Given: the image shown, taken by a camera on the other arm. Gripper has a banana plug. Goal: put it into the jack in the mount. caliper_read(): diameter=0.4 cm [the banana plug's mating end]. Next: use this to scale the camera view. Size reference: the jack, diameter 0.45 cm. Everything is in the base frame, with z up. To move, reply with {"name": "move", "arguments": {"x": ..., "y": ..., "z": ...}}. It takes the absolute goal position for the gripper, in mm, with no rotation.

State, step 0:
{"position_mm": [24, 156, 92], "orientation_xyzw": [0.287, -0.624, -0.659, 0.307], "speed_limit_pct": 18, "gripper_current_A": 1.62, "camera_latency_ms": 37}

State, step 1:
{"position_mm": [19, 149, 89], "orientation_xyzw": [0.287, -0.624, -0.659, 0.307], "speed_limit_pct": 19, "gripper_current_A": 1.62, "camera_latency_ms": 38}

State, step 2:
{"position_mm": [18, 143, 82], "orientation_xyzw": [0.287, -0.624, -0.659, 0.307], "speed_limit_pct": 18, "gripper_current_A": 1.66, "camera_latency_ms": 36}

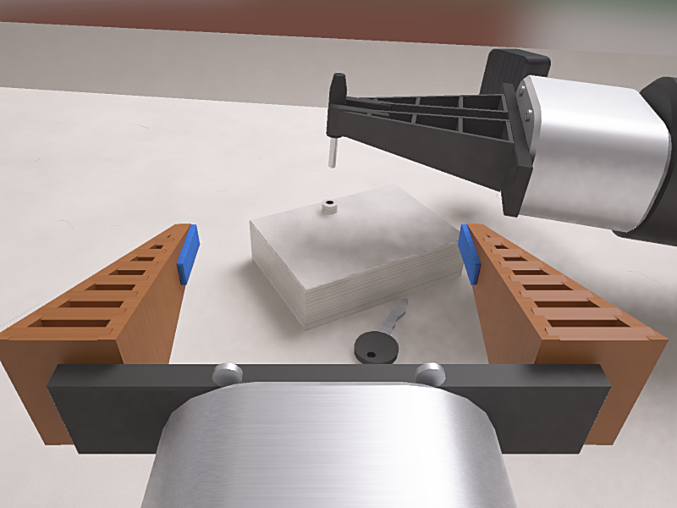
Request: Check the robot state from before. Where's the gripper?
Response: [18, 143, 82]

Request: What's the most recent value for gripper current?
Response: 1.66 A

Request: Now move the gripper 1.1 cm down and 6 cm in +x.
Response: {"name": "move", "arguments": {"x": 78, "y": 143, "z": 71}}

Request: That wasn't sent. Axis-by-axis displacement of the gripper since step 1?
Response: [-1, -6, -7]
